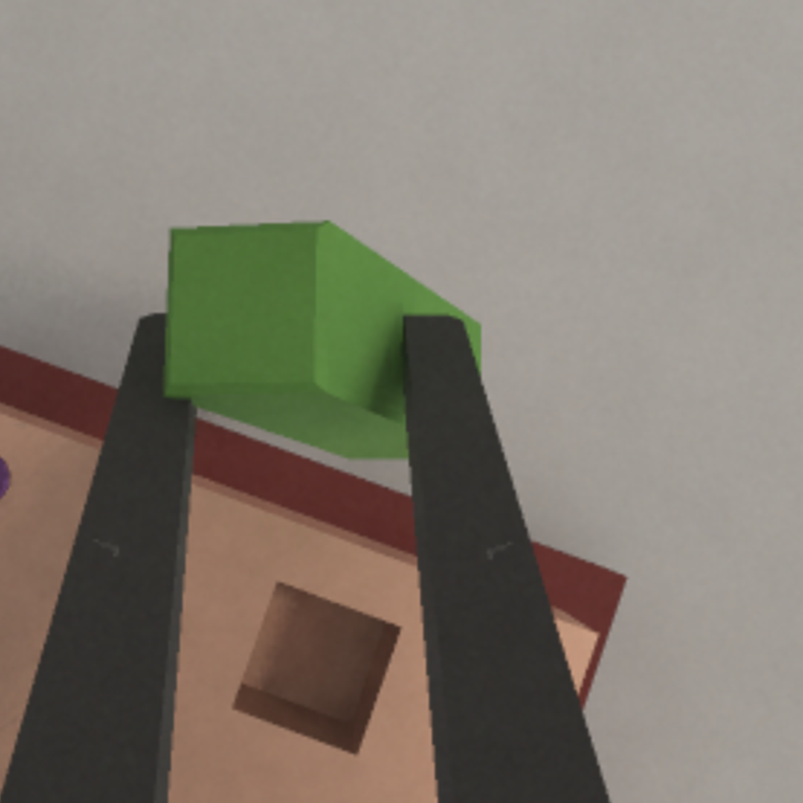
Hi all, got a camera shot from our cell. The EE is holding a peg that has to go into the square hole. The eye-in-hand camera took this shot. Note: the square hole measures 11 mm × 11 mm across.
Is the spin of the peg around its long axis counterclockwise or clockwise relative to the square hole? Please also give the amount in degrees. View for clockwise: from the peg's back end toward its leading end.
Counterclockwise, 20°
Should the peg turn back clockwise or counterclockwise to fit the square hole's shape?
clockwise
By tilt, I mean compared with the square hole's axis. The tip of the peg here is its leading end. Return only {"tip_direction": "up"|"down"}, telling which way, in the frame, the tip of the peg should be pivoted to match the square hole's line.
{"tip_direction": "up"}
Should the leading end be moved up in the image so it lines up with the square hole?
No
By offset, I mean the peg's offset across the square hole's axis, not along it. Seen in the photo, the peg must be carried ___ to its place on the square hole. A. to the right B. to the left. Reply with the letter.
B
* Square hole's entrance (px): [317, 667]
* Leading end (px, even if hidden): [418, 393]
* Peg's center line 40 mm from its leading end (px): [257, 313]
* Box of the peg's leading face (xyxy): [361, 333, 476, 452]
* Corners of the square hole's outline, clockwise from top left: [277, 580], [402, 627], [357, 755], [231, 708]
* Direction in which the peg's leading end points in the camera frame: [0.32, 0.24, 0.92]
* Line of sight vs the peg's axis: 17°
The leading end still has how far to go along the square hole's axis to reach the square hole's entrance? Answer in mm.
Can't tell exactly when looking along the axis: roughly 0 to 14 mm. A side view would settle it.
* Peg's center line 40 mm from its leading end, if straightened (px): [459, 381]
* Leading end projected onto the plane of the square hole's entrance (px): [414, 394]
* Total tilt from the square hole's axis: 20°
